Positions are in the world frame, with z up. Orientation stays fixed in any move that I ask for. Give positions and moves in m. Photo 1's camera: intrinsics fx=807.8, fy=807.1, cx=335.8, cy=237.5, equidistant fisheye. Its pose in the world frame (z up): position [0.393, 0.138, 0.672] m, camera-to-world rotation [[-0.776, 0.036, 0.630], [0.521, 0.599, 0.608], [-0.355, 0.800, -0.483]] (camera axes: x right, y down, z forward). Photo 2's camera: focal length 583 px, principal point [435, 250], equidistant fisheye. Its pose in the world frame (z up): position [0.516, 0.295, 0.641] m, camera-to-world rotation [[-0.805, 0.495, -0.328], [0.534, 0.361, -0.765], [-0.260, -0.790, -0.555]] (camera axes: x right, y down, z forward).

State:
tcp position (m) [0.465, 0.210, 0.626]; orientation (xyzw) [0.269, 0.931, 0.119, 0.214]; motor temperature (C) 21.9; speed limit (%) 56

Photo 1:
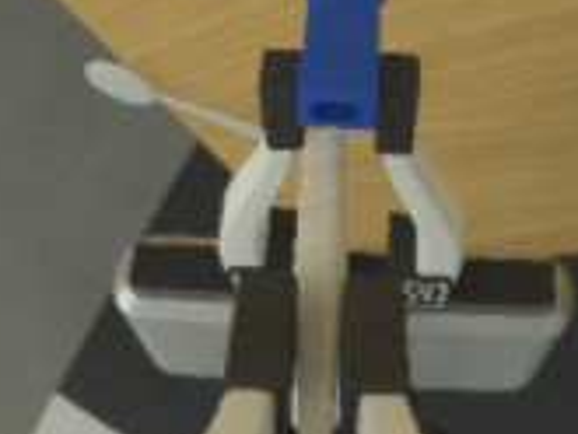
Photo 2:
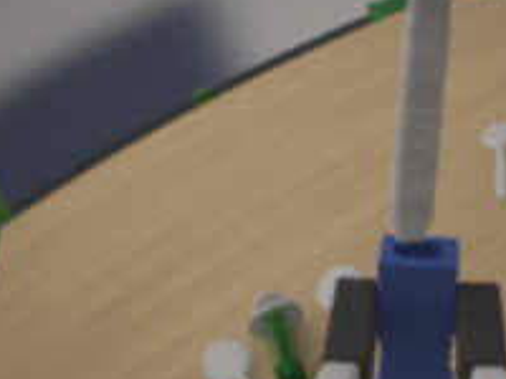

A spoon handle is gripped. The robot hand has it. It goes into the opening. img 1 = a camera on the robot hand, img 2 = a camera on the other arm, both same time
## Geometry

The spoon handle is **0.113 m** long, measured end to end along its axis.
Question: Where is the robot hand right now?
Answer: [0.465, 0.210, 0.626]

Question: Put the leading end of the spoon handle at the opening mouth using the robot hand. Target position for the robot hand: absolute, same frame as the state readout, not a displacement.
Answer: [0.463, 0.209, 0.622]
